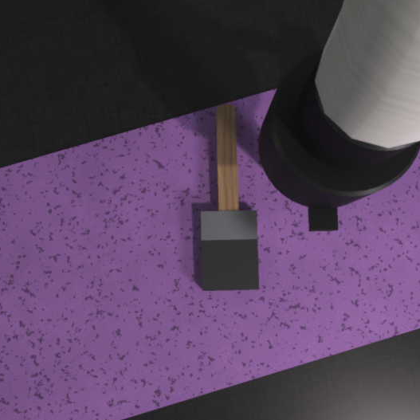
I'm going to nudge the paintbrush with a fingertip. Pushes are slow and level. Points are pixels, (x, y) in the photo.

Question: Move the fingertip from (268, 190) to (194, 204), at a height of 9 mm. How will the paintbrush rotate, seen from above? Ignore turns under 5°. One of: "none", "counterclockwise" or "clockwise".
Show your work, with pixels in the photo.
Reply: In the photo, it goes mostly left.
The center of mass is at (228, 216).
The push's line passes above the center of mass.
Pushing left, above the center of mass, turns it counterclockwise.
Answer: counterclockwise
